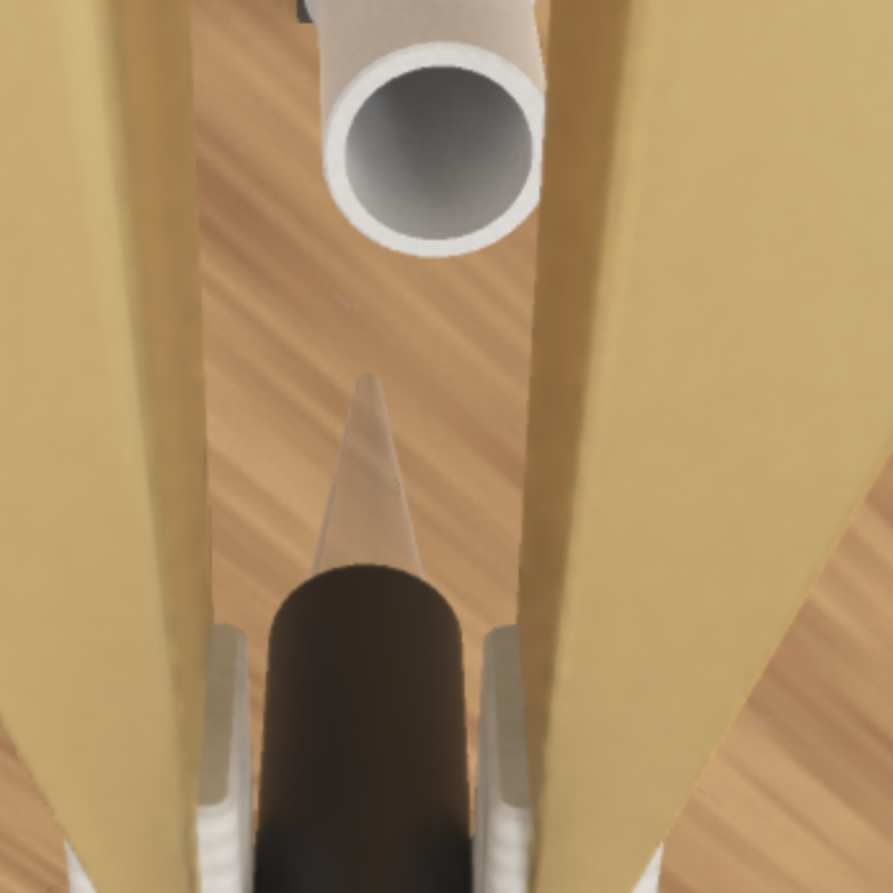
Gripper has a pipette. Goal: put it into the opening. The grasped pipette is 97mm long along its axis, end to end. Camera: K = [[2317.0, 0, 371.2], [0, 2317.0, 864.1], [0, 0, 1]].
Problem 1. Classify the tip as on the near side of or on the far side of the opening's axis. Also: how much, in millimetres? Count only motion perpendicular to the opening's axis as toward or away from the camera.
7.6 mm to the far side

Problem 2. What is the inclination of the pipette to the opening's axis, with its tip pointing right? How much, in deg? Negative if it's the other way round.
+1

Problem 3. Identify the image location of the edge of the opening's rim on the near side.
[433, 66]

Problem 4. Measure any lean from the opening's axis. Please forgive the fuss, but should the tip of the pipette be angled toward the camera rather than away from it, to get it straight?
Yes

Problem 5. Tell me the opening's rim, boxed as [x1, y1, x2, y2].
[344, 66, 532, 239]

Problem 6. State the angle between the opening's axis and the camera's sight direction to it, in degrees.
28

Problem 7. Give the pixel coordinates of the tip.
[368, 383]

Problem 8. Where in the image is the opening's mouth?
[438, 155]

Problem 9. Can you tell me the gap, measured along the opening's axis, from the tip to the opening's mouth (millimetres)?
26.0

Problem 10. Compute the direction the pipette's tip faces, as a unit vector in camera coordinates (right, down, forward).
[0.00, -0.65, 0.76]

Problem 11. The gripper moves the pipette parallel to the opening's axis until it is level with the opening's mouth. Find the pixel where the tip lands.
[361, 233]

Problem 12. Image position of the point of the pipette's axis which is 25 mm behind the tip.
[366, 532]

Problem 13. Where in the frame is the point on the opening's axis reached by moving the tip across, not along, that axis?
[452, 302]

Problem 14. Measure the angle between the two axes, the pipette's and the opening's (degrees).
5
